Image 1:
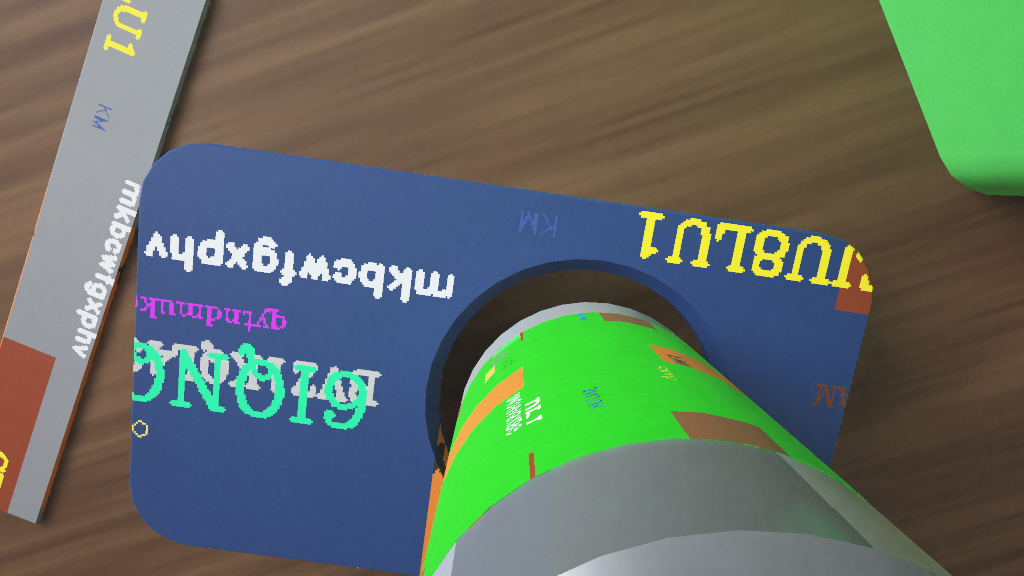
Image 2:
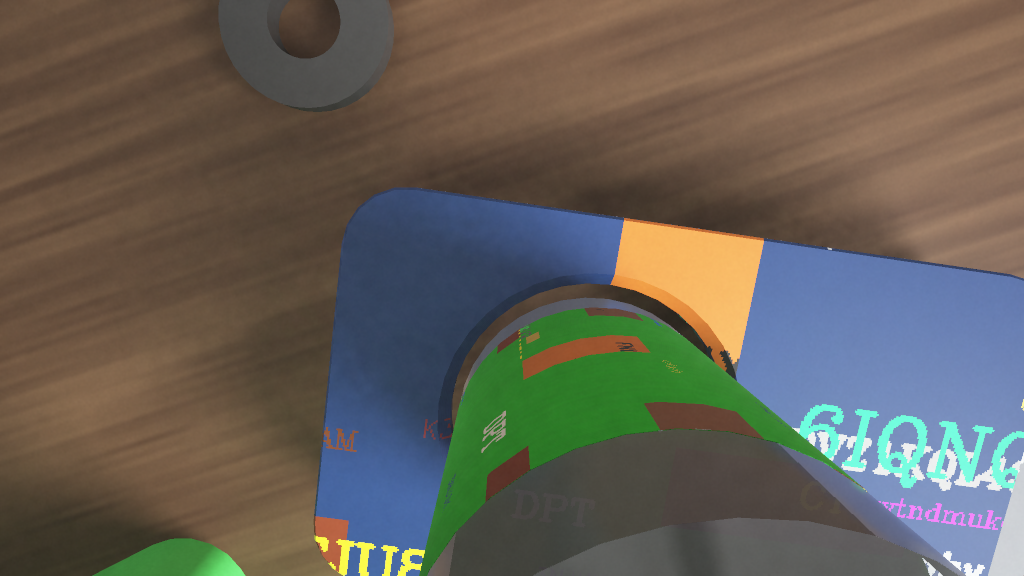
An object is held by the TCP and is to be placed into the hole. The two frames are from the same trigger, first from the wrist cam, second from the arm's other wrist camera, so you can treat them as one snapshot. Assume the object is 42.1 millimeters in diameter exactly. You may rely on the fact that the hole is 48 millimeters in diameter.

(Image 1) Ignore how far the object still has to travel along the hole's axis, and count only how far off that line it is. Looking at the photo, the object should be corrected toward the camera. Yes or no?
Yes
